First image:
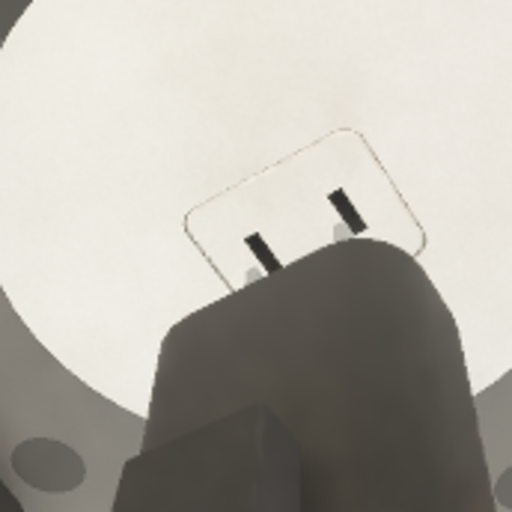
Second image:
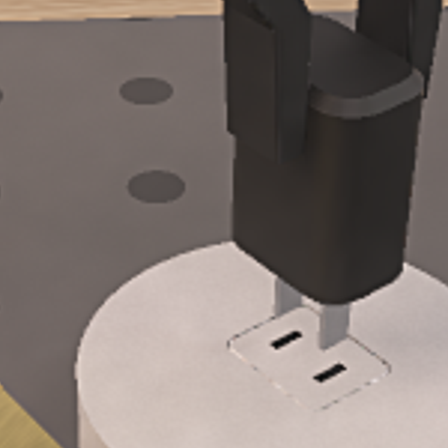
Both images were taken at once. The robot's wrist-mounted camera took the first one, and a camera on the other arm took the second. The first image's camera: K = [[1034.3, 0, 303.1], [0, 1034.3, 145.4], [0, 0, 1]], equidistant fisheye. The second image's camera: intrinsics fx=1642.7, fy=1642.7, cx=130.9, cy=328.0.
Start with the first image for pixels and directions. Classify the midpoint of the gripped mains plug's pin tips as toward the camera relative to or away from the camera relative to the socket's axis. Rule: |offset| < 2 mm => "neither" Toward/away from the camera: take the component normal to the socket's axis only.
neither

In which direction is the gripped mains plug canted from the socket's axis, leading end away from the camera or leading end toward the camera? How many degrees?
0°

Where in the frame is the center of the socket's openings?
[305, 233]

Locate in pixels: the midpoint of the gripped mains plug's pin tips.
[307, 262]

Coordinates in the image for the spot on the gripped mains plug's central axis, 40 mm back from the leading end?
[308, 490]

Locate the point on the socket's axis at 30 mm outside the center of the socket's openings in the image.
[306, 378]

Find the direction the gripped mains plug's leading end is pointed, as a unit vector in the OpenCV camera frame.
[0.00, -0.44, 0.90]

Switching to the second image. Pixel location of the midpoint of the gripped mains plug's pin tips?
[310, 327]

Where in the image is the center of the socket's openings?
[308, 356]

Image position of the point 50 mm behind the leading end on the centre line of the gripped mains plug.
[326, 103]

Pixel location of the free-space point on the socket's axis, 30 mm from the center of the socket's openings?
[317, 231]

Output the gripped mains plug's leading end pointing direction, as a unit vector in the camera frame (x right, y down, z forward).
[0.01, 0.77, 0.63]

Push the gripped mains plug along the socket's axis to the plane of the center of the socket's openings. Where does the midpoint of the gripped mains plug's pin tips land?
[308, 355]

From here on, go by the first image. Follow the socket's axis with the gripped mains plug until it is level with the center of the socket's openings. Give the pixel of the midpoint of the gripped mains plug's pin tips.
[307, 234]
